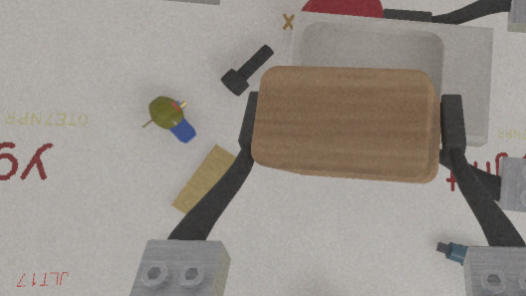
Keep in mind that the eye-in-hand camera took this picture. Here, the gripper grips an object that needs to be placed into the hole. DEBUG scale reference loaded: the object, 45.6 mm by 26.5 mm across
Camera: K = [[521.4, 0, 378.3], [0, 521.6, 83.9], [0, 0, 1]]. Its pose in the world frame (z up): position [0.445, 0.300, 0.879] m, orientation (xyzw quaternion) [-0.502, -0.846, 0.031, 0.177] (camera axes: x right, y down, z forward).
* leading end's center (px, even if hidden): (365, 135)
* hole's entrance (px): (369, 68)
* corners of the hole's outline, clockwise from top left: (303, 20), (446, 32), (439, 120), (291, 105)
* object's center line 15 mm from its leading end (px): (353, 127)
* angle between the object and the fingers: 64°
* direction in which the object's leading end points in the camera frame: [0.20, 0.24, 0.95]
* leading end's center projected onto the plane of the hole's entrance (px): (366, 140)
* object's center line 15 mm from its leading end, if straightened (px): (362, 128)

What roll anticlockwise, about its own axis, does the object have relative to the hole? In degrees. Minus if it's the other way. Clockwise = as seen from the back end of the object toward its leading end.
1

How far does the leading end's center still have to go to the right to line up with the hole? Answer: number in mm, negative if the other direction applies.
1

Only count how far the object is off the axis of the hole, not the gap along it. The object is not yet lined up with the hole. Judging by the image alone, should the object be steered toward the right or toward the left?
Toward the right

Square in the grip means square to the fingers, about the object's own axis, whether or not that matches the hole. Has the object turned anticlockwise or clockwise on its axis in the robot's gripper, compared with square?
clockwise

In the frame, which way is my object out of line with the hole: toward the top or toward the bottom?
bottom

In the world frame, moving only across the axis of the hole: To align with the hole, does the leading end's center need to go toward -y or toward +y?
-y

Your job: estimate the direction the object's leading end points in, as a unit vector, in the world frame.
[-0.20, 0.41, -0.89]

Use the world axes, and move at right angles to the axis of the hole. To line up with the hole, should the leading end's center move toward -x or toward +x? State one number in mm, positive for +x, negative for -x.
-22

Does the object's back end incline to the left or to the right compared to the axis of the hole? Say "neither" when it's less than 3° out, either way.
left

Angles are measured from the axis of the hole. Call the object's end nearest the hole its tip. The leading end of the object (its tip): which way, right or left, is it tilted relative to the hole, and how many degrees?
Right, 10°

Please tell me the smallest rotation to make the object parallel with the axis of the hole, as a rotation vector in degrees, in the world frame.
[-10, -4, 0]
